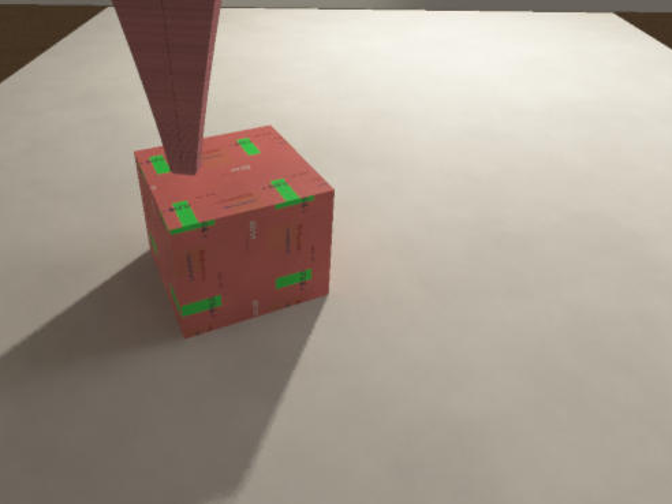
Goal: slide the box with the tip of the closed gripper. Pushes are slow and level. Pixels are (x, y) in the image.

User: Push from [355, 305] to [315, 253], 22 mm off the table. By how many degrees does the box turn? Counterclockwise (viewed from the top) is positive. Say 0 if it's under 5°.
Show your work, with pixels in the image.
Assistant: In the image, it goes mostly up.
The center of mass is at [231, 222]. Projected to the push's height, it's at [232, 240].
The push's line passes right of the center of mass.
Pushing up, right of the center of mass, turns it counterclockwise.
Answer: 14
